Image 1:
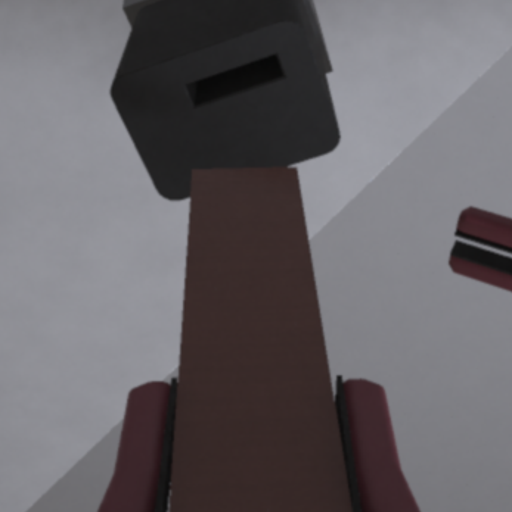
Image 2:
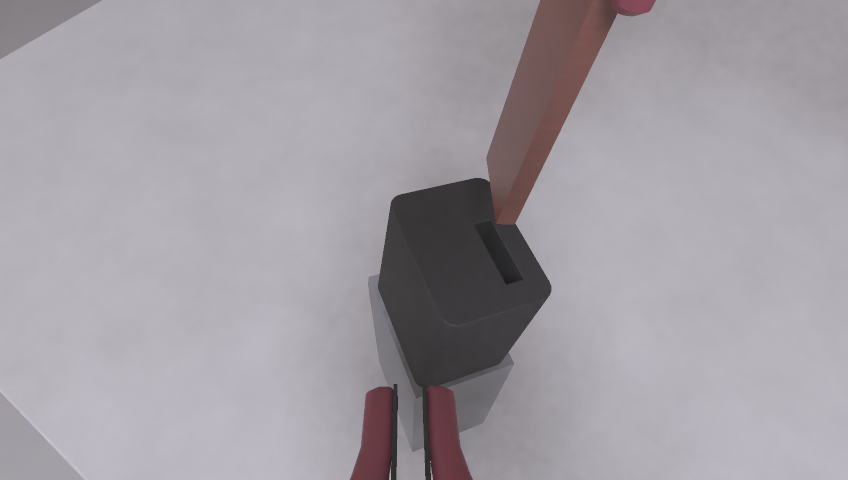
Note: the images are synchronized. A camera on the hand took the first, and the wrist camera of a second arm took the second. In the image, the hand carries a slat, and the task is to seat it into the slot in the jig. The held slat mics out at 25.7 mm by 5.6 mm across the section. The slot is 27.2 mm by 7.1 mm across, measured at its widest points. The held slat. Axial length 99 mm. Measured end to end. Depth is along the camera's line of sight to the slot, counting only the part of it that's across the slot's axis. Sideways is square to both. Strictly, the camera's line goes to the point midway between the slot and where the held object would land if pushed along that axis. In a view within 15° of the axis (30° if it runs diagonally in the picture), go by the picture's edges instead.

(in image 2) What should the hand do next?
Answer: Turn the slat 19 deg anticlockwise, as seen from its back end. Move the slat 8 mm to the right and 7 mm away from the viewer. Then guide it straight in.
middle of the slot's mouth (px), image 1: (234, 81)
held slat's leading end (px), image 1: (244, 177)
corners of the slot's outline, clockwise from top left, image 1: (184, 85), (275, 54), (284, 76), (194, 106)
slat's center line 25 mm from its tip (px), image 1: (247, 235)
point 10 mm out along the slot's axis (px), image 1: (234, 95)
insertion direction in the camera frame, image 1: [-0.02, -0.48, 0.88]
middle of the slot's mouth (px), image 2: (498, 250)
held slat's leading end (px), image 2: (499, 190)
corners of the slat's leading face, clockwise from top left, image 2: (486, 158), (503, 159), (514, 225), (495, 224)
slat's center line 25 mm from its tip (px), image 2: (523, 131)
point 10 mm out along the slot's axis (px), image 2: (505, 234)
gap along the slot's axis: 37 mm
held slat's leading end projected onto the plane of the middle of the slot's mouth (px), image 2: (472, 255)
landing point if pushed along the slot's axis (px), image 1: (244, 113)
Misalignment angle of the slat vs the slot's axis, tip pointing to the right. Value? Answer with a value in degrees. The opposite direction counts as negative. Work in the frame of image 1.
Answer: -1
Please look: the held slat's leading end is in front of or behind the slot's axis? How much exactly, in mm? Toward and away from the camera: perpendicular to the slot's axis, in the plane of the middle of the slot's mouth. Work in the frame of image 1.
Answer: behind, 10 mm
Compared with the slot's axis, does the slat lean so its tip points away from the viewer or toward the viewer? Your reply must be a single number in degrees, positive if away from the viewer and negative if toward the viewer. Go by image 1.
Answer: -1
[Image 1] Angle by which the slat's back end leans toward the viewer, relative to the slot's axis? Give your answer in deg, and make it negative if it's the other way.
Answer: -1
